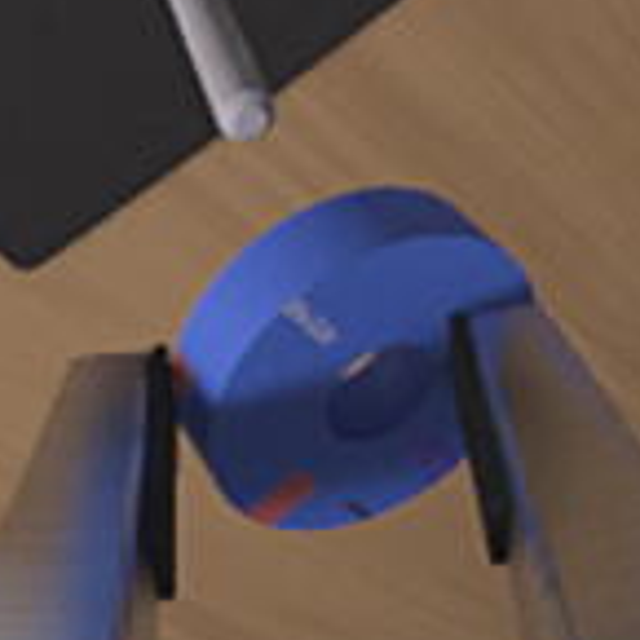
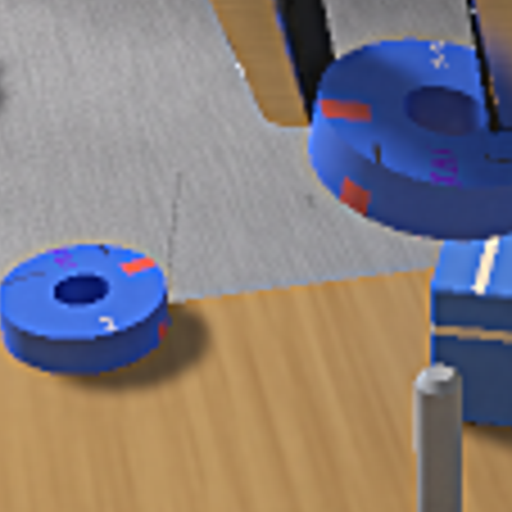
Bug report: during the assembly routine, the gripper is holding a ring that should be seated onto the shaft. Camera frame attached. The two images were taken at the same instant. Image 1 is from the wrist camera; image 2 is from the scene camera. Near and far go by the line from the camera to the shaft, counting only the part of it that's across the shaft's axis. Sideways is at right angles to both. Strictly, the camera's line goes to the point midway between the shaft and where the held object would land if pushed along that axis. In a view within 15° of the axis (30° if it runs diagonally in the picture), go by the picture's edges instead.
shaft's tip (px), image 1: (250, 122)
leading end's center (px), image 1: (336, 337)
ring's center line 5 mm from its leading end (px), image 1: (362, 370)
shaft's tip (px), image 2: (439, 373)
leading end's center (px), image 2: (431, 164)
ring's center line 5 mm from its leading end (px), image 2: (439, 132)
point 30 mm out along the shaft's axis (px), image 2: (440, 186)
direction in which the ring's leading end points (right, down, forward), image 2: [-0.15, 0.76, 0.63]
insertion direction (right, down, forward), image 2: [0.04, 0.83, 0.56]
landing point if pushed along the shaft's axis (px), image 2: (431, 382)
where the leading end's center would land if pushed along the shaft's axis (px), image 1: (251, 141)
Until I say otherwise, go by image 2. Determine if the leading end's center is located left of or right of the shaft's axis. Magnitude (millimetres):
left, 1.1 mm
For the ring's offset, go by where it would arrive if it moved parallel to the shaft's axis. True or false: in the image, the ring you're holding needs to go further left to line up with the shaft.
False
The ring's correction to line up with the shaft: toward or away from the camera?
Away
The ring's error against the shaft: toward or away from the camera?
Toward
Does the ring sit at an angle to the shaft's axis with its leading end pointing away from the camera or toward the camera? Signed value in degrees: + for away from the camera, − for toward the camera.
5
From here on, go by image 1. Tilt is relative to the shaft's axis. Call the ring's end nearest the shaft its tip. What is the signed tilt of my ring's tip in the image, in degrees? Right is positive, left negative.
-12°
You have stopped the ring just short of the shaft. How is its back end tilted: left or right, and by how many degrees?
Right, 12°
